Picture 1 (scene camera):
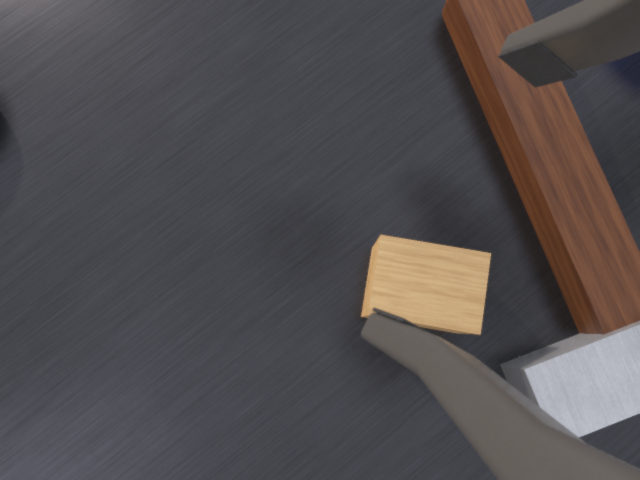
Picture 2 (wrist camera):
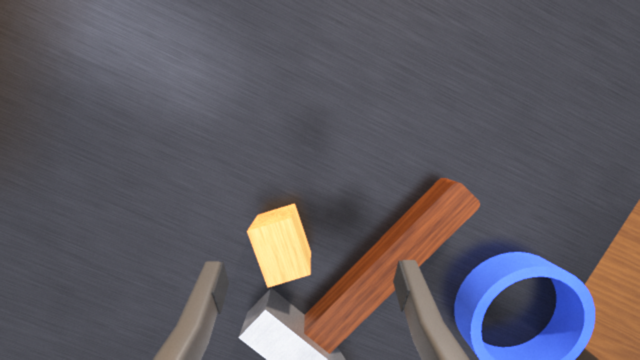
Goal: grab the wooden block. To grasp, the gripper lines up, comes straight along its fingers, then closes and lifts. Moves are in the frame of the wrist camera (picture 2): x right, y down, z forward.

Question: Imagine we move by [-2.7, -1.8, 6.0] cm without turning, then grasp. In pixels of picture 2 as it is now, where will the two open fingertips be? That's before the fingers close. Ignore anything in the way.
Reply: [216, 216] and [333, 216]

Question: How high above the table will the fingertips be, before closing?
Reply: 1.7 cm

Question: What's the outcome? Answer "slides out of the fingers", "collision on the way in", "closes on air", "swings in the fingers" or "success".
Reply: success
